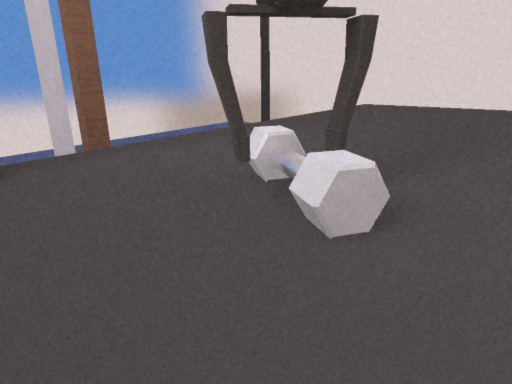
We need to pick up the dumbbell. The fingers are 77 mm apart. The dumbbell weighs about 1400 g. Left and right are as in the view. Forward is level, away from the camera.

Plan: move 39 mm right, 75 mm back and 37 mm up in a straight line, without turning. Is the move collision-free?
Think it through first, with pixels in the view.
Path of the gripper's tip: [289, 155] to [360, 123]
Height above the table: 43 mm to 81 mm
Nothing is in the way.
Answer: Yes
